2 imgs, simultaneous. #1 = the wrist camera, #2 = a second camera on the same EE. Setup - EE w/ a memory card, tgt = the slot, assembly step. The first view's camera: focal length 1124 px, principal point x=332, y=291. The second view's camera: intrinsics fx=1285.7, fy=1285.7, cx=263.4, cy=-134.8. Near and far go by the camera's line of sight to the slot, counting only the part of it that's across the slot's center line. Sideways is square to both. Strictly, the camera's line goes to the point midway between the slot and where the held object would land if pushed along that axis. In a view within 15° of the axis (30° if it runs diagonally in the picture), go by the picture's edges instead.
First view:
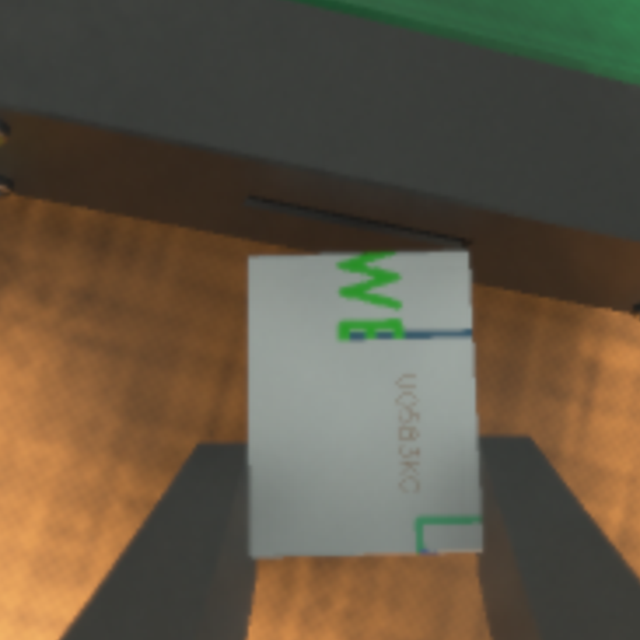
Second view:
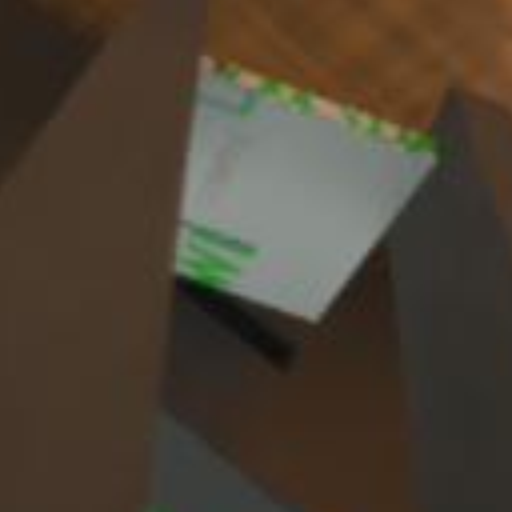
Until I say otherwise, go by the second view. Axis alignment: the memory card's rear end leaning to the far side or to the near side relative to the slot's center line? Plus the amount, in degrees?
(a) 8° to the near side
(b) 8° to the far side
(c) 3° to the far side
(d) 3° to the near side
d
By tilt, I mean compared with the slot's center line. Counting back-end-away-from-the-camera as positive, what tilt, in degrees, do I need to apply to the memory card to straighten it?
3 degrees
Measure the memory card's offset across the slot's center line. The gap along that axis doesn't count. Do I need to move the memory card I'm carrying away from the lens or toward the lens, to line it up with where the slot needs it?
I need to move it away from the lens.
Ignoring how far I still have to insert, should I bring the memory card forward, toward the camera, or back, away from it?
I should bring it back.
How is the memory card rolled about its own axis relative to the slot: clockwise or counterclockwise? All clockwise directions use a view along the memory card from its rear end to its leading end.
Counterclockwise
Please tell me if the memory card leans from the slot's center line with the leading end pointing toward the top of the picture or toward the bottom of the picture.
Down
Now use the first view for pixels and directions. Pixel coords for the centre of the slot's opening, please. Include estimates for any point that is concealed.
x=359, y=223
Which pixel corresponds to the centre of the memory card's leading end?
x=357, y=255
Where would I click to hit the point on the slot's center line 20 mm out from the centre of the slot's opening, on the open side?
x=336, y=400
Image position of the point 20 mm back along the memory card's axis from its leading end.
x=362, y=438
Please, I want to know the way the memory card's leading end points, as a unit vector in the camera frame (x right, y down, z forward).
[-0.02, -0.98, 0.20]
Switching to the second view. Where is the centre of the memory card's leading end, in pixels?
x=211, y=276
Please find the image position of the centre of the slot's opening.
x=200, y=285
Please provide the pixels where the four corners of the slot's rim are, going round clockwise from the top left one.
x=117, y=203, x=296, y=347, x=284, y=368, x=103, y=222
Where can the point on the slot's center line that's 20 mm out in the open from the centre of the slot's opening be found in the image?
x=285, y=204
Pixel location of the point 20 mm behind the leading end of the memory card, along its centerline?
x=271, y=175
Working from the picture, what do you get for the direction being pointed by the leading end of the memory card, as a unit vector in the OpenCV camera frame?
[-0.32, 0.69, 0.65]
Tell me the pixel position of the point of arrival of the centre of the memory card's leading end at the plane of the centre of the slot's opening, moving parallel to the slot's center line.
x=195, y=291
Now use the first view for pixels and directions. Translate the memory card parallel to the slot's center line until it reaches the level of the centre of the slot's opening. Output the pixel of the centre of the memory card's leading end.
x=362, y=221
